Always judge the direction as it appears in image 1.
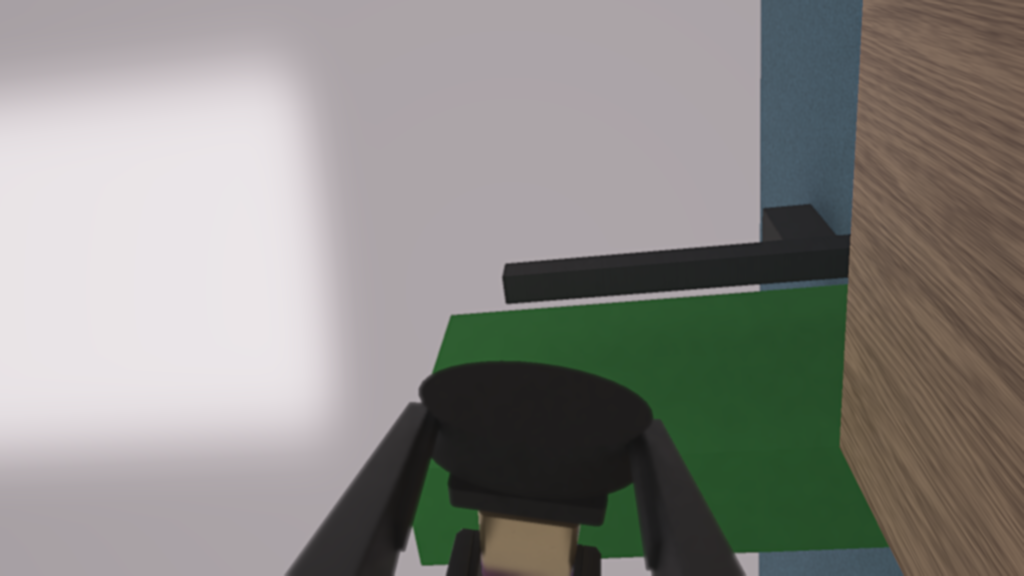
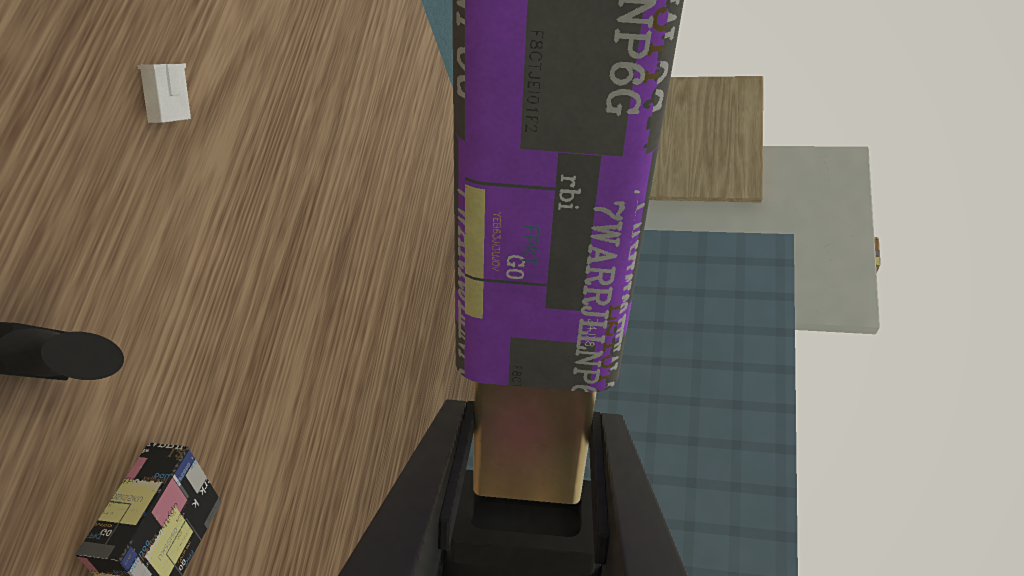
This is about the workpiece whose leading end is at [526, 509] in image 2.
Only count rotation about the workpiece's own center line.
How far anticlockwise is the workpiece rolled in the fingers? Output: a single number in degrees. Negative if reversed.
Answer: -4.1
